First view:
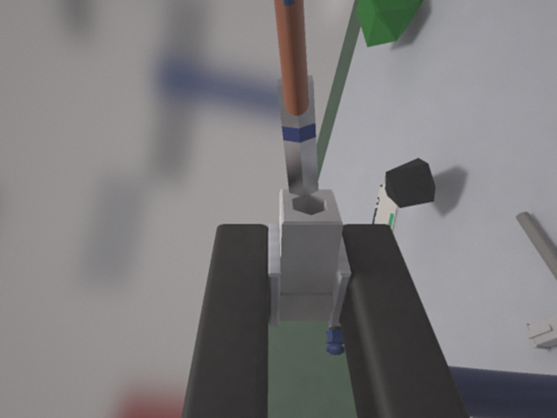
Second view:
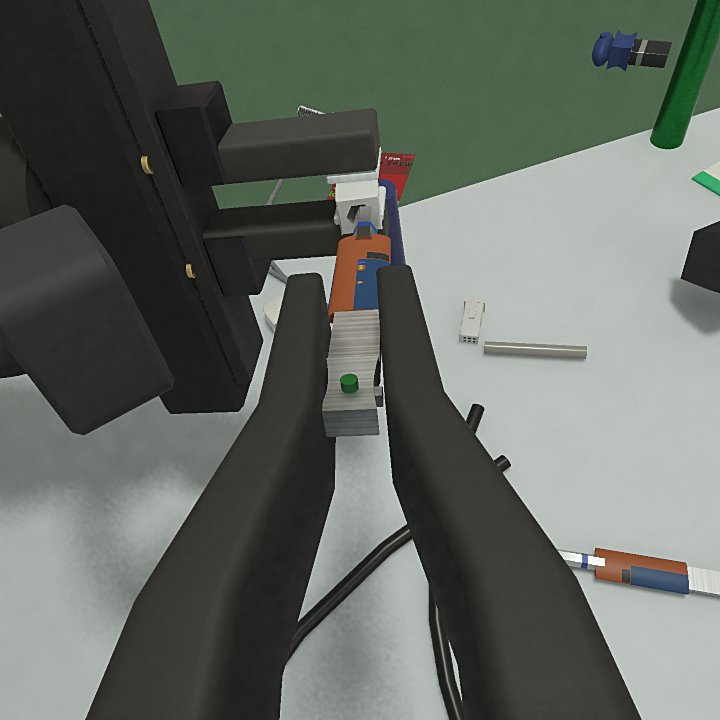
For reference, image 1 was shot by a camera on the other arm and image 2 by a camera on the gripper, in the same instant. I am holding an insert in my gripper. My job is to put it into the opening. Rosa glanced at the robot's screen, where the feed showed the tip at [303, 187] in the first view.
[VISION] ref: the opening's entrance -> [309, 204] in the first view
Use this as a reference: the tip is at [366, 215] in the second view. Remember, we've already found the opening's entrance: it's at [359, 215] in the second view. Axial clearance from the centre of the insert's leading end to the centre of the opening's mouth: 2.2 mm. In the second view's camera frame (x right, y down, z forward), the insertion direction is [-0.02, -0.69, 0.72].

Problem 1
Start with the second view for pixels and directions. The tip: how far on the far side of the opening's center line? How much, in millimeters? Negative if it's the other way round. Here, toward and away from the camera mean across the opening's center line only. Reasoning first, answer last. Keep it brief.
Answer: The second view: tip at [366, 215], opening at [359, 215]
The first view: tip at [303, 187], opening at [309, 204]
Let g be the gap along the axis, d the offset away from the second view's camera, and s the offset to the right in the second view
s ≈ 1.9 mm
In the second view it looks 0.0 mm out along the axis: 0.48 g + 0.87 d - 0.01 s = 0.0
In the first view it looks 2.9 mm out along the axis: 0.84 g + 0.03 d + 0.54 s = 2.9
Solving: g = 2.3 mm, d = -1.2 mm
Final answer: -1.2

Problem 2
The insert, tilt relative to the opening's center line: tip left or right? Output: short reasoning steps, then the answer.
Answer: Tip at [366, 215]
50 mm back along its center line: [358, 318]
If it were straight, that would be at [373, 342]
The difference has a component of 14.1 px left
At about 5.18 px/mm, that's 14.1 / 5.18 = 2.7 mm
Its back end leans asin(2.7 / 50) = 3° that way, so its tip points right
Final answer: Right

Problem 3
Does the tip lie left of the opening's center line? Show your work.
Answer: Tip at [366, 215], opening at [359, 215]
Gap along the axis ≈ 2.2 mm
Pushed straight in, it lands at [366, 211]
Its miss has a component of 7.1 px right
Scale that way ≈ 3.79 px/mm
Offset = 7.1 / 3.79 = 1.9 mm
Final answer: No

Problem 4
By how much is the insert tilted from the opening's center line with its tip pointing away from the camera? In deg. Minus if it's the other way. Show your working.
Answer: If it were straight, the insert would be seen about 29° from end-on
It's seen about 22° from end-on
Its back end leans 29 - 22 = 7° towards the camera, so its tip points away from the camera
Final answer: +7

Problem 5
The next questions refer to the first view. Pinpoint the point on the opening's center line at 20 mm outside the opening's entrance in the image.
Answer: [318, 89]

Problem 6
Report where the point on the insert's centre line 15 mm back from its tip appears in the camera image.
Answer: [297, 106]

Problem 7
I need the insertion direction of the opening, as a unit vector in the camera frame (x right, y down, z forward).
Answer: [0.00, 0.83, 0.56]

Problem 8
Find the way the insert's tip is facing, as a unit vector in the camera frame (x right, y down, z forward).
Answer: [0.12, 0.80, 0.59]

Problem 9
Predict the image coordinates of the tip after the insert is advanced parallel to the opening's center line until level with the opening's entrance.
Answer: [302, 198]

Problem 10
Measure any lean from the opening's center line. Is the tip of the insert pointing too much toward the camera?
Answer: No

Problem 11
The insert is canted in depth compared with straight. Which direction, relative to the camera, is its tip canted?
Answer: Away from the camera
